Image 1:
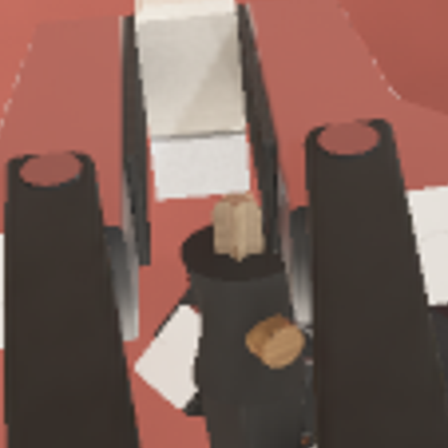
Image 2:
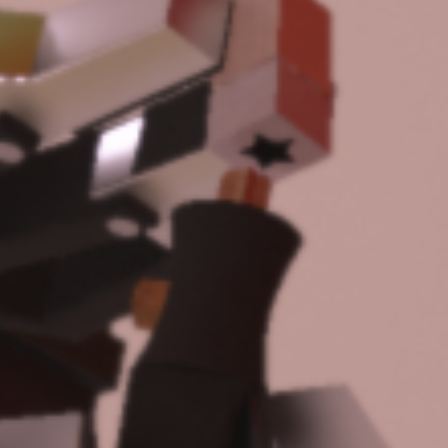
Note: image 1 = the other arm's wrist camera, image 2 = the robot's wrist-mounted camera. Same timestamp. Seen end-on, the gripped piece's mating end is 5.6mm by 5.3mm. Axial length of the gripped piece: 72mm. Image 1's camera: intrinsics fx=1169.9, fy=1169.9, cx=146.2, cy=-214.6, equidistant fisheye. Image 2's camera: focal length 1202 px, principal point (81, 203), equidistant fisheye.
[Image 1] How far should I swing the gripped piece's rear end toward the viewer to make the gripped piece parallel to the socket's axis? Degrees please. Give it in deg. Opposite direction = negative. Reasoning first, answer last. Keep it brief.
Tip at (236, 198)
30 mm back along its center line: (250, 401)
If it were straight, that would be at (250, 368)
The difference has a component of 36.9 px toward the viewer
At about 5.75 px/mm, that's 36.9 / 5.75 = 6.4 mm
Its rear end leans asin(6.4 / 30) = 12° that way, so its tip points away from the viewer
Final answer: -12
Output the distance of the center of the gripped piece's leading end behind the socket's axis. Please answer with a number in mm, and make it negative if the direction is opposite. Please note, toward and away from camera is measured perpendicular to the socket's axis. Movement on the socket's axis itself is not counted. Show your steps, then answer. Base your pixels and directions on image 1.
Image 1: tip at (236, 198), socket at (201, 166)
Image 2: tip at (248, 175), socket at (269, 151)
Let g be the gap along the axis, d the offset away from image 1's camera, and s the offset to the right in image 1
s ≈ 3.6 mm
In image 1 it looks 4.2 mm out along the axis: 0.78 g - 0.63 d + 0.01 s = 4.2
In image 2 it looks -2.1 mm across the axis (right is positive): 0.74 d - 0.67 s = -2.1
Solving: g = 5.7 mm, d = 0.4 mm
Final answer: 0.4
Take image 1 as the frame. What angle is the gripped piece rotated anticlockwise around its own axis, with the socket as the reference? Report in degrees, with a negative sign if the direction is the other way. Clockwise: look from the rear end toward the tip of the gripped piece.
-28
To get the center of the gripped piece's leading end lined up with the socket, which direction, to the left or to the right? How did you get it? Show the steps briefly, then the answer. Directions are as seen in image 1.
Tip at (236, 198), socket at (201, 166)
Gap along the axis ≈ 5.7 mm
Pushed straight in, it lands at (233, 160)
Its miss has a component of 32.3 px to the right
Scale that way ≈ 8.99 px/mm
Offset = 32.3 / 8.99 = 3.6 mm
Final answer: left
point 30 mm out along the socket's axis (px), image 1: (219, 344)
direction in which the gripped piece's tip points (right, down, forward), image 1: [-0.09, -0.99, -0.13]
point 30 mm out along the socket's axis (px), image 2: (256, 387)
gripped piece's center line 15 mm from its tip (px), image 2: (219, 299)
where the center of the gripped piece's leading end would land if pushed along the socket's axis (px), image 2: (251, 134)
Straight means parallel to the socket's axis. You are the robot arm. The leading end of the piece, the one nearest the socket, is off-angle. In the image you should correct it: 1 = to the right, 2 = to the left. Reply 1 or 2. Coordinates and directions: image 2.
2
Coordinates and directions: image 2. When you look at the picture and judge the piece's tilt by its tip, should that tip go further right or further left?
The tip should go further left.
